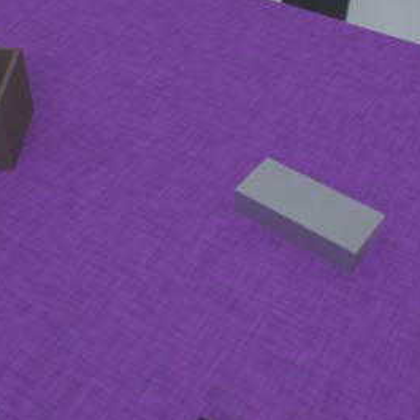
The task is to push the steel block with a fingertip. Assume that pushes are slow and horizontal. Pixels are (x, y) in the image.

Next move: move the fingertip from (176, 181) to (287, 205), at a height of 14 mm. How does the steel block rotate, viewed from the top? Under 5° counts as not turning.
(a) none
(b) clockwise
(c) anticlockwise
a

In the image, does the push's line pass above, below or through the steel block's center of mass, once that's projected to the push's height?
Through it

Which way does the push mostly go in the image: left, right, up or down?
right
